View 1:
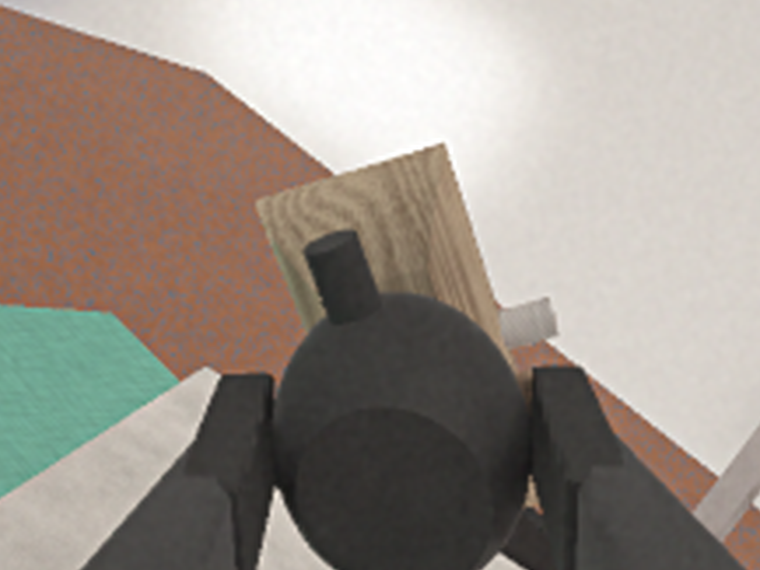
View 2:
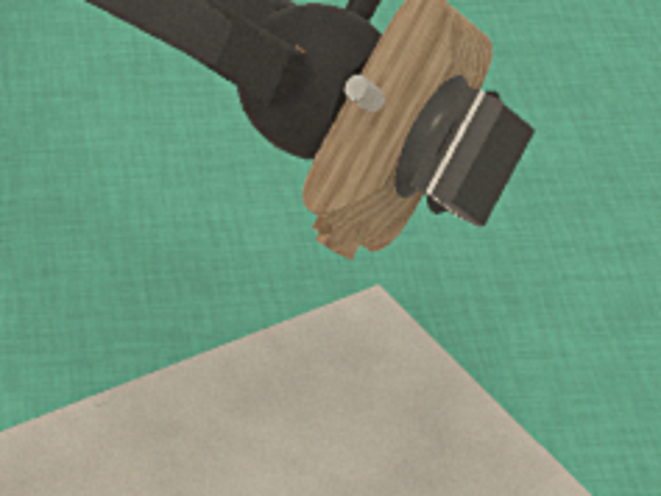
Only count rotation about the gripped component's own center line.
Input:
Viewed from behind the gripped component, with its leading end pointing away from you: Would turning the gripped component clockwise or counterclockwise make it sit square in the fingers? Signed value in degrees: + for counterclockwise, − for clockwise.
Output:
-17.2
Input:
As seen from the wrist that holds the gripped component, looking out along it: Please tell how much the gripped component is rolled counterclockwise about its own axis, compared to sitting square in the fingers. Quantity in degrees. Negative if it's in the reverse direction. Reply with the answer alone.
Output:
17.2
